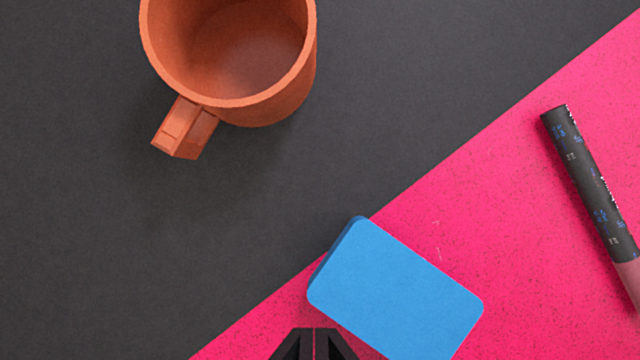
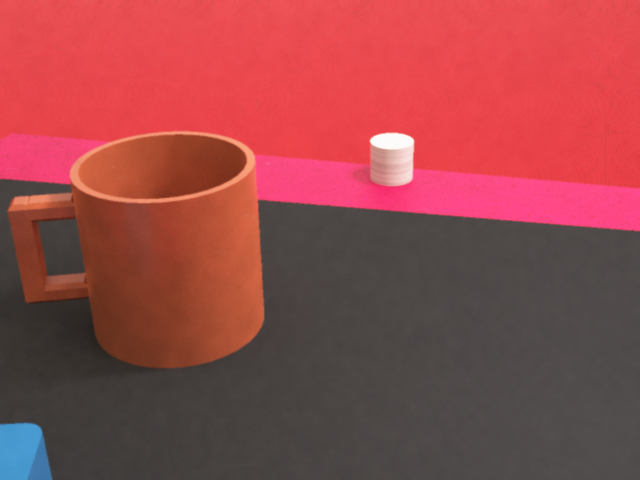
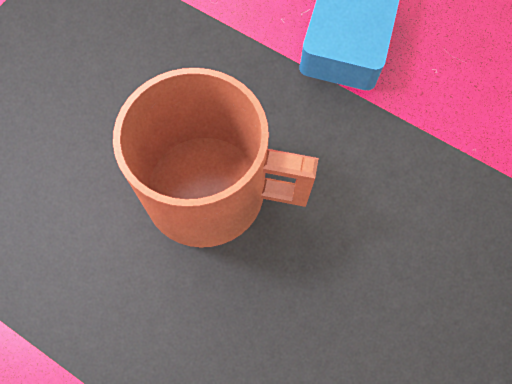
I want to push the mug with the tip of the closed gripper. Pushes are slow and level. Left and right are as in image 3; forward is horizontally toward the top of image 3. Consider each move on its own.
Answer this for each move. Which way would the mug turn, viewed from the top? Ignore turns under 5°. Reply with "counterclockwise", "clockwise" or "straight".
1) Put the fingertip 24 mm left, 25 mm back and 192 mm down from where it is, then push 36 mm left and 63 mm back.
clockwise
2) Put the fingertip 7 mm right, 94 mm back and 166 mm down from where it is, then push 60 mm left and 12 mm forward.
straight
